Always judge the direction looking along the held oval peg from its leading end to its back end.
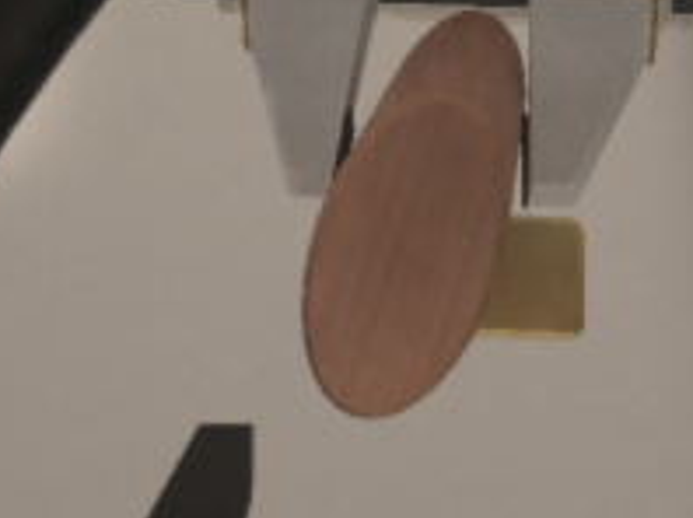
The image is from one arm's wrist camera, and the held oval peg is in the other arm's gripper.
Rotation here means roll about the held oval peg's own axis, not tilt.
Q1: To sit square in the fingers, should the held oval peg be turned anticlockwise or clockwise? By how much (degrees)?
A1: Anticlockwise, 17°
